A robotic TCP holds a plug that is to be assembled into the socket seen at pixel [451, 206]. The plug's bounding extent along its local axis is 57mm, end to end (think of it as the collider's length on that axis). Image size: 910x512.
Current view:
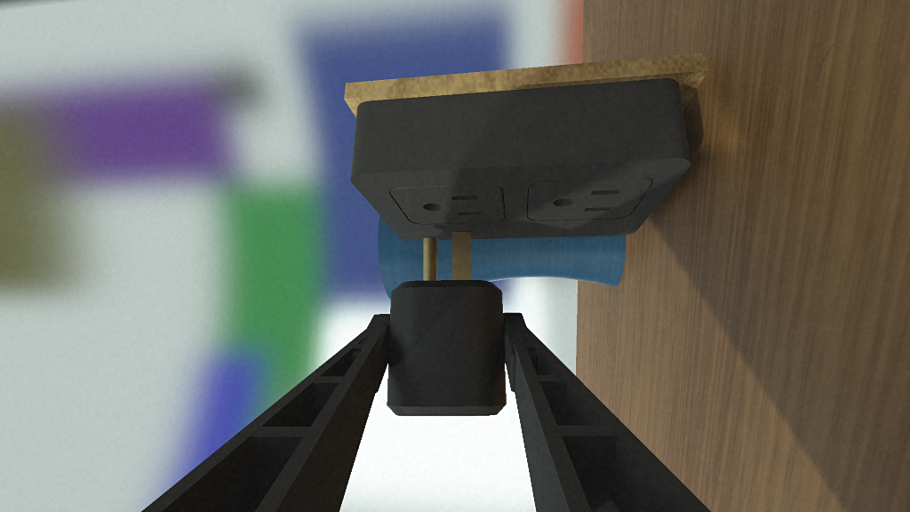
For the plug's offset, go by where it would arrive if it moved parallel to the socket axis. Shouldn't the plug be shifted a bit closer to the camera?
Yes
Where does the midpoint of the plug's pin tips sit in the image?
(447, 238)
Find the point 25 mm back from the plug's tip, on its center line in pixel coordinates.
(447, 309)
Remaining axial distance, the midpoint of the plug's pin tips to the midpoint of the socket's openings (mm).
4.9 mm
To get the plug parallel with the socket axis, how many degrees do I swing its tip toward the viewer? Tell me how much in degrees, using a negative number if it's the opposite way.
1
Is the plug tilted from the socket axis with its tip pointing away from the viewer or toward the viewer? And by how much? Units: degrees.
1° away
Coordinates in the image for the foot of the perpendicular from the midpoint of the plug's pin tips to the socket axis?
(450, 221)
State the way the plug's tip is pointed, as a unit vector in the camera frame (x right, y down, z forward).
[-0.01, -0.96, 0.29]
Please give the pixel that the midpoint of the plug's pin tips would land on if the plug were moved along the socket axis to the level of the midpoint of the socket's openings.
(447, 224)
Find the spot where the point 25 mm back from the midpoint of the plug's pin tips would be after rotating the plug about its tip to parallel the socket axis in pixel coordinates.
(445, 309)
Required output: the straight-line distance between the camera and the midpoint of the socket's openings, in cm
13.2 cm
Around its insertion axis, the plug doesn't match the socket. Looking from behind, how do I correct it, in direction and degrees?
Counter-clockwise by 7°
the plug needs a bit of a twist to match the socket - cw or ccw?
ccw
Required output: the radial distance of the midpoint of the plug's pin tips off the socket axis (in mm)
16.8
